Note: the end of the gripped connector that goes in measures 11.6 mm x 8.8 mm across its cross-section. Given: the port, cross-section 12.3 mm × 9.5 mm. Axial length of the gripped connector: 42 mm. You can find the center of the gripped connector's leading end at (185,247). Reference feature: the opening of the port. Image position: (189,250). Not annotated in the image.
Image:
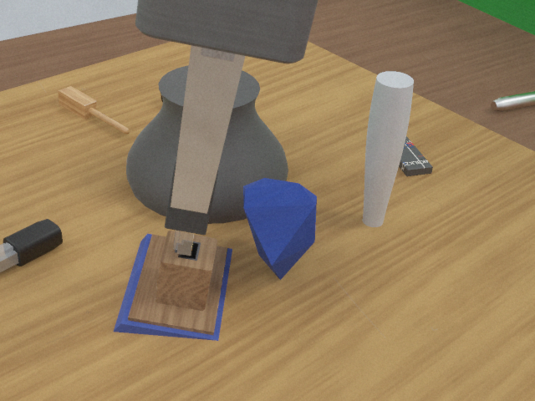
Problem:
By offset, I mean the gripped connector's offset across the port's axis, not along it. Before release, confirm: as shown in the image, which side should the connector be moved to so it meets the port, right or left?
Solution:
Right

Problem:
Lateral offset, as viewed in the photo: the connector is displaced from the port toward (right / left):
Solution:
Left

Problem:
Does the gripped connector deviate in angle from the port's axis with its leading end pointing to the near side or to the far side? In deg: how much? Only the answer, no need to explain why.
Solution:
2° to the near side

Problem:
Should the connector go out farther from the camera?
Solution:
Yes

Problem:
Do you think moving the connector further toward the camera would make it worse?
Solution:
Yes

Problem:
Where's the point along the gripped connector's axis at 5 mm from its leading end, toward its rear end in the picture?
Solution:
(186,239)

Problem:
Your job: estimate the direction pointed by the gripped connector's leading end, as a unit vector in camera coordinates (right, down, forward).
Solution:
[-0.15, 0.83, 0.54]

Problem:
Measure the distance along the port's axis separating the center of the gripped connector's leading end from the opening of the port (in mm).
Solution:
3

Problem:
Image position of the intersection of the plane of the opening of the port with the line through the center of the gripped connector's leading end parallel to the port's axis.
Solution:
(184,252)
